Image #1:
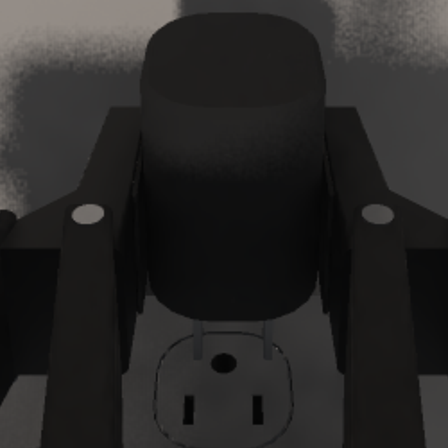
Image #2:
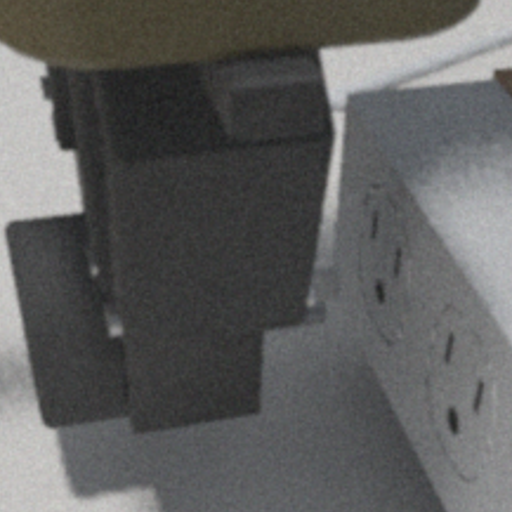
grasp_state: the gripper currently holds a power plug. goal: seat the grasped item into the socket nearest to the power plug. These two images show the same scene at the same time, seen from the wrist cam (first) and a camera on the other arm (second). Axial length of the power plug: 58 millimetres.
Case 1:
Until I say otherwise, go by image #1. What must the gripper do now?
Shift the power plug 1.8 mm left and 3.9 mm closer to the camera. Then guide it straight in.
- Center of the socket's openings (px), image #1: [223, 387]
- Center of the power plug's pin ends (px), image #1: [232, 327]
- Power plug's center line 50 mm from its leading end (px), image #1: [232, 96]
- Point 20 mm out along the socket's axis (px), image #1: [223, 304]
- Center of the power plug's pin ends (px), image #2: [325, 285]
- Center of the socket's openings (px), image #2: [383, 266]
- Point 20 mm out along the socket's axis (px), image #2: [283, 280]
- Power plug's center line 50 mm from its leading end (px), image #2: [66, 323]
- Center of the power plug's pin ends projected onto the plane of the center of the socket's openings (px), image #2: [378, 278]
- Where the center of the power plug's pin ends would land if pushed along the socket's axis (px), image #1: [232, 370]

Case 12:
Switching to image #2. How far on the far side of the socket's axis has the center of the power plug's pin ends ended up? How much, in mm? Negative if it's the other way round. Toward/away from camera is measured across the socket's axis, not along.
3.8

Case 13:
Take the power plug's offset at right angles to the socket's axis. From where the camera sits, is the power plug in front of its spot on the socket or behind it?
behind
